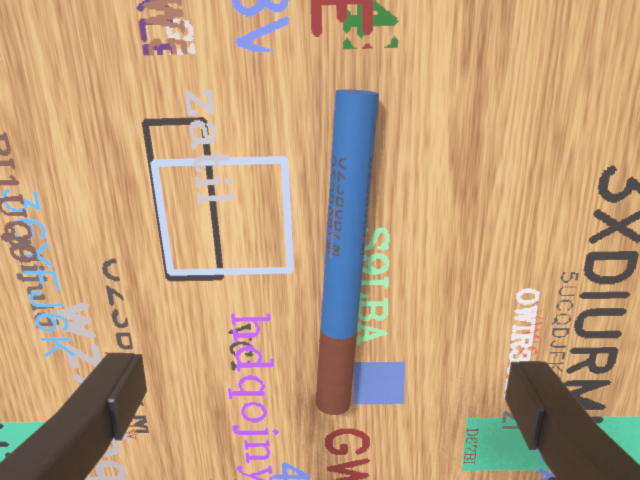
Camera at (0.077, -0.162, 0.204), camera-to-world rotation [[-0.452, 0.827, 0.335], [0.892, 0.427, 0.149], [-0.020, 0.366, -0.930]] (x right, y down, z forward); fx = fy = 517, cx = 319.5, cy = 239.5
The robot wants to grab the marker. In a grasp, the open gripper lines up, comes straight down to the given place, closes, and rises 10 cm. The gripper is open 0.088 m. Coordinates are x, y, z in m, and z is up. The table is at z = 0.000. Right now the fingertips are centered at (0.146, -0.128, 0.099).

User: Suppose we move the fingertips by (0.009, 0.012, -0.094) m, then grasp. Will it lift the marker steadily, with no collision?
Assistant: Yes.

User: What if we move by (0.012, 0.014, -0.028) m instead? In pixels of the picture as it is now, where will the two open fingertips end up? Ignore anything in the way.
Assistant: (206, 363) and (495, 369)

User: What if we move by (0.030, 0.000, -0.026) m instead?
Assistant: (140, 393) and (425, 399)

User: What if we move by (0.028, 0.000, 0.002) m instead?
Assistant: (105, 457) and (447, 465)

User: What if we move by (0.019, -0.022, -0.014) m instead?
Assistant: (62, 361) and (383, 367)
